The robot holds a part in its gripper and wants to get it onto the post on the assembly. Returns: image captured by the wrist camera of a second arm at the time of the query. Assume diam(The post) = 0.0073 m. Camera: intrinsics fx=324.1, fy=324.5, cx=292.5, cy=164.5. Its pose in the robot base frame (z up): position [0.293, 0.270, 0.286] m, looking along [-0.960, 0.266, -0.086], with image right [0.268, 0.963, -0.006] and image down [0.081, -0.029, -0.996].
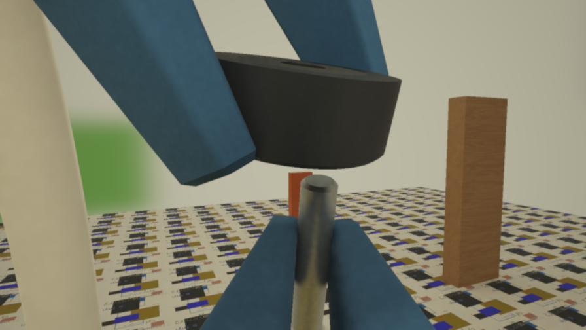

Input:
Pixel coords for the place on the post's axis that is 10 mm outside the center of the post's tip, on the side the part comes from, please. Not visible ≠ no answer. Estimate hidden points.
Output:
(324, 130)
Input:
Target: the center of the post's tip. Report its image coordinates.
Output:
(319, 180)
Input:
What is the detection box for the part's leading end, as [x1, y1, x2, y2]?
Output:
[200, 115, 383, 171]
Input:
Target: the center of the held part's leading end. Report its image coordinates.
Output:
(293, 136)
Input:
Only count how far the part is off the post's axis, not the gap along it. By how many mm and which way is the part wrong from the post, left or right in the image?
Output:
5.4 mm left
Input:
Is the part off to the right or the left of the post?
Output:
It's off to the left.
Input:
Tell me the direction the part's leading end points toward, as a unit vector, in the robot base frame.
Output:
[-0.29, -0.06, -0.95]
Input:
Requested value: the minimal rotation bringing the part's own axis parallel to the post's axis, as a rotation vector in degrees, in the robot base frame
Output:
[5, 0, -1]
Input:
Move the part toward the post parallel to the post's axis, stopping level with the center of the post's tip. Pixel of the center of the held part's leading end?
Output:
(290, 183)
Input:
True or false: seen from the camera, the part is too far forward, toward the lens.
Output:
True
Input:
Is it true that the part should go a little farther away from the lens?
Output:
Yes
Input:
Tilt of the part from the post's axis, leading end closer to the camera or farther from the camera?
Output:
Closer
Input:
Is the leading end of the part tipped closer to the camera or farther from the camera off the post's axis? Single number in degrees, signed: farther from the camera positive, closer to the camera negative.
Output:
-2
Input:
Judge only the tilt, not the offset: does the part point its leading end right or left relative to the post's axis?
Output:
Left
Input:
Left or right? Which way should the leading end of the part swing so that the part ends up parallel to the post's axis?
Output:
Right
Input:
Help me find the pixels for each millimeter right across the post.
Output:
5.2
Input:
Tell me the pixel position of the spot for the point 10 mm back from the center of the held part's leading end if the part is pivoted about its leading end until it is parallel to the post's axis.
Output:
(296, 78)
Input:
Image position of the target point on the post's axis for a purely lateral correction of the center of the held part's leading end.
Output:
(323, 135)
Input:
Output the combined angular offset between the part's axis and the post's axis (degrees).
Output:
5
